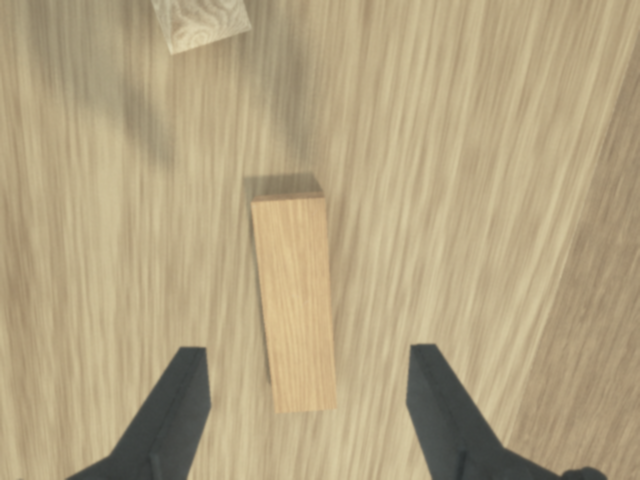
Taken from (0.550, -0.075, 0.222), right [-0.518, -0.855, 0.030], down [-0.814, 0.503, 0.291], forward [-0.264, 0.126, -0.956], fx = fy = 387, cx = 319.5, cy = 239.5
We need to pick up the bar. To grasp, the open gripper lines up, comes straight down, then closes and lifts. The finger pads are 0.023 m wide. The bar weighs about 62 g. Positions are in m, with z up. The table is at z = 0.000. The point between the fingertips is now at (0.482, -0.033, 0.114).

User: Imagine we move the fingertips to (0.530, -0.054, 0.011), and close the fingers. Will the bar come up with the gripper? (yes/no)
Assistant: no
